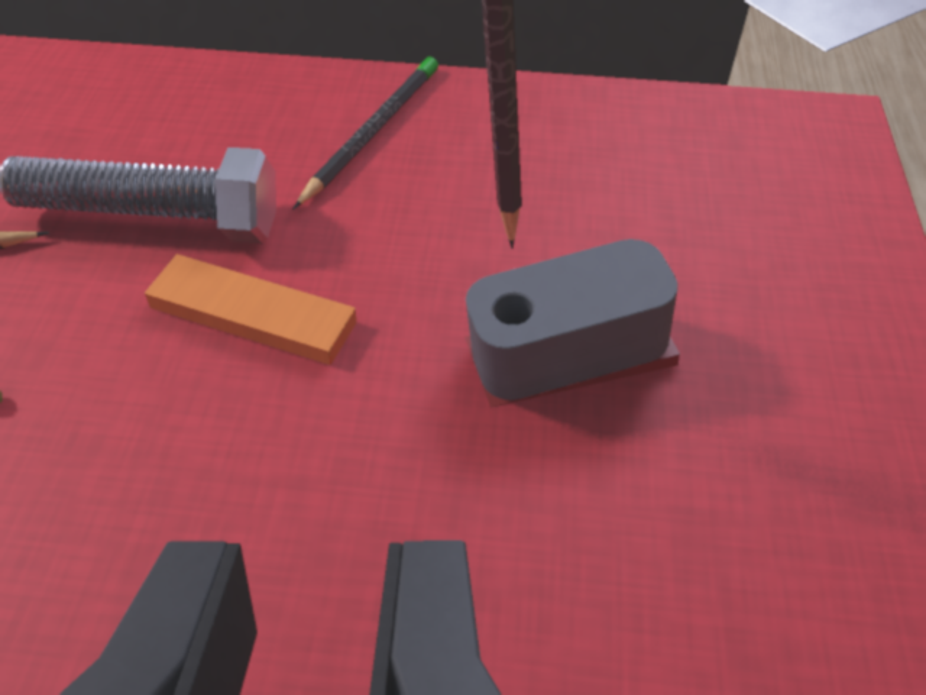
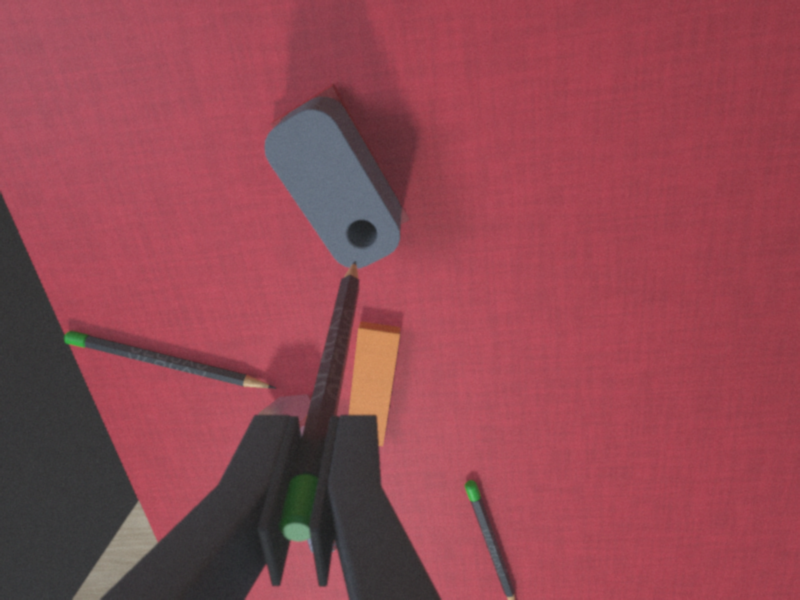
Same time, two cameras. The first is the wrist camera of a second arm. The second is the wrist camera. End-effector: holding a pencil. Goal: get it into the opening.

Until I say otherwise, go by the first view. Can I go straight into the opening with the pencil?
Yes. It's lined up and straight, so push it straight in.
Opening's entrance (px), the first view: [513, 308]
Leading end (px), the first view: [512, 247]
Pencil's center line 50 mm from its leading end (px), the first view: [503, 108]
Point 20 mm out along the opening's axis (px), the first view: [510, 265]
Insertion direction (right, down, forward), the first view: [0.08, 0.61, 0.79]
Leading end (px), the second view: [355, 261]
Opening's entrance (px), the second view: [362, 234]
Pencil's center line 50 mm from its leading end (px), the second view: [338, 337]
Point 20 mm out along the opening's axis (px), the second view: [357, 254]
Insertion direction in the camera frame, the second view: [0.02, -0.50, 0.87]
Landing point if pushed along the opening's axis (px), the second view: [361, 232]
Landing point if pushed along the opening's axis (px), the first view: [515, 308]
